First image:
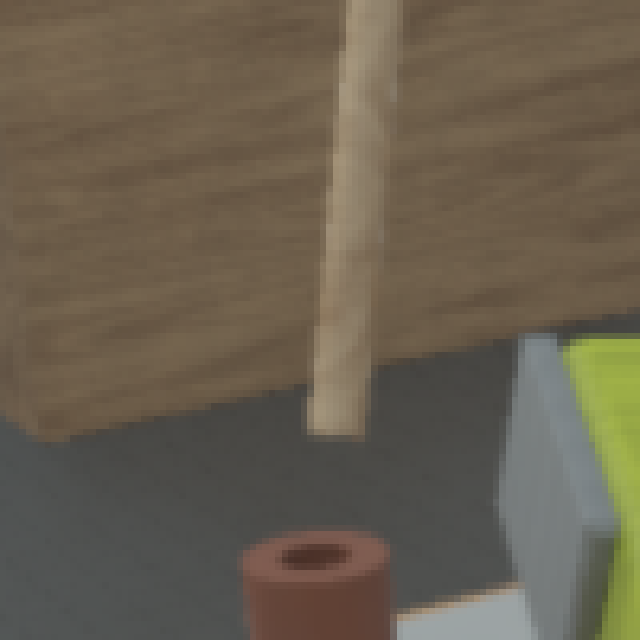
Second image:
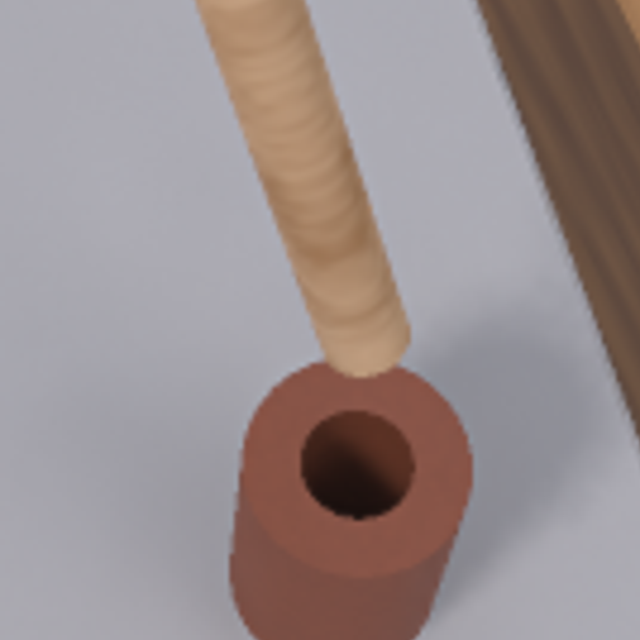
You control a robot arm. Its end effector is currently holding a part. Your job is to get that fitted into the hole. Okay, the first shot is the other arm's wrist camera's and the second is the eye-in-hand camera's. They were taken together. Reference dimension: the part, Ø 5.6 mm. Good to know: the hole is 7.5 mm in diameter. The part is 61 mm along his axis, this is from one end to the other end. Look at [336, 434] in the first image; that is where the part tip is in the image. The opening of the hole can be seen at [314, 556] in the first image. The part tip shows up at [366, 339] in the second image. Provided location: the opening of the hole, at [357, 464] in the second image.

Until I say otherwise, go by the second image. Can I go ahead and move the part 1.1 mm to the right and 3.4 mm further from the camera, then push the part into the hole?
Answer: No. That move goes the wrong way. Tilt the part's upper end 19° to the right and 11° nearer to the camera, pivoting on its leading end. Shift the part 1.1 mm to the right and 3.4 mm nearer to the camera. Then guide it straight in.
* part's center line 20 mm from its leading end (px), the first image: [354, 239]
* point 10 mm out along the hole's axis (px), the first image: [305, 464]
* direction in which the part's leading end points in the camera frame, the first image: [-0.10, 0.99, -0.06]
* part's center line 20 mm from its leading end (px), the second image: [293, 127]
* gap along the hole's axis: 12.5 mm
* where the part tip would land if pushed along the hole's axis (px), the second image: [350, 413]
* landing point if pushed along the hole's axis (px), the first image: [348, 550]
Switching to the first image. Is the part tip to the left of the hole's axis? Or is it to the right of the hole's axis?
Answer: right
